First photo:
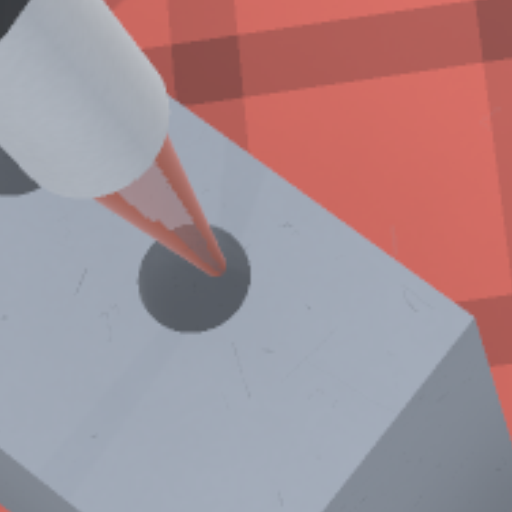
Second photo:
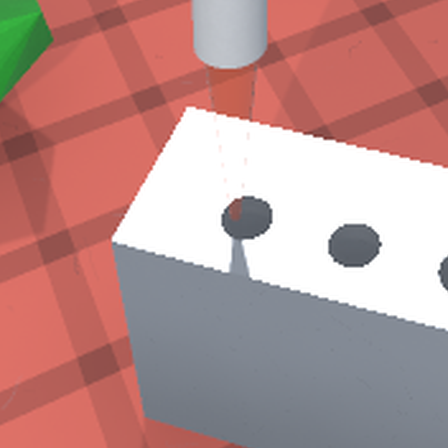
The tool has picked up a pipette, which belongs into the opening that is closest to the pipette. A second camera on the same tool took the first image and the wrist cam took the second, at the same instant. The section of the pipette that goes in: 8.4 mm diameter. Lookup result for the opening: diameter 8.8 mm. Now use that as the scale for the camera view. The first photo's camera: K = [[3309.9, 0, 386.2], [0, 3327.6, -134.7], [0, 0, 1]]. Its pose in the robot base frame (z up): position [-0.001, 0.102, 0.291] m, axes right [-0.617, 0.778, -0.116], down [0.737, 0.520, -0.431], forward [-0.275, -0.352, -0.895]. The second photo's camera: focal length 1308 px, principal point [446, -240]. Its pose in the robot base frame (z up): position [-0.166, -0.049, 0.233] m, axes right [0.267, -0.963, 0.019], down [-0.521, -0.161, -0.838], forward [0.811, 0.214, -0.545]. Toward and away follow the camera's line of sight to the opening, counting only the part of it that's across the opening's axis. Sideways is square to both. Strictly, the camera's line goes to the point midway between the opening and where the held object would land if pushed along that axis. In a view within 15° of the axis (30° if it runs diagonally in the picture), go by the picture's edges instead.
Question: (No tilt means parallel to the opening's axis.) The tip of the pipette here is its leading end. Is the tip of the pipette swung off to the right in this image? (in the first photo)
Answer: Yes.

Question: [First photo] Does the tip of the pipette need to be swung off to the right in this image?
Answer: No.

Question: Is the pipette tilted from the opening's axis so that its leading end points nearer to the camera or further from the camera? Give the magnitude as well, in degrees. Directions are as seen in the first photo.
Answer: Further, 1 degree
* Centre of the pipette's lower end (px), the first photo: [215, 266]
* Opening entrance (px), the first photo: [194, 277]
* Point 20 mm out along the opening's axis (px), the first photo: [147, 187]
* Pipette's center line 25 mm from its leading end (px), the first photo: [133, 170]
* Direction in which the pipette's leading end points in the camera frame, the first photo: [0.18, 0.37, 0.91]
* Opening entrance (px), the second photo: [247, 217]
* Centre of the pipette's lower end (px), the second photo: [235, 216]
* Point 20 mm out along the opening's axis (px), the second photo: [239, 135]
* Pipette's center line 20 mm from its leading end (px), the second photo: [233, 126]
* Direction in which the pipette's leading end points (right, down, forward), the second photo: [-0.06, 0.88, 0.48]
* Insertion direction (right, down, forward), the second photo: [-0.02, 0.84, 0.55]
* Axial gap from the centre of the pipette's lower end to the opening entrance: 2 mm
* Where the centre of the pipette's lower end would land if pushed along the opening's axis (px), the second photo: [236, 223]
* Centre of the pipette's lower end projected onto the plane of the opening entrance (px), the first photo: [219, 272]

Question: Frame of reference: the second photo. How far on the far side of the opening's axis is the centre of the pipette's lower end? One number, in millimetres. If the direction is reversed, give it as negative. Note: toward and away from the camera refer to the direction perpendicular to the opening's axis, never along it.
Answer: -1

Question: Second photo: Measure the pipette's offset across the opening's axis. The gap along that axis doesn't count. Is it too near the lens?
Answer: Yes
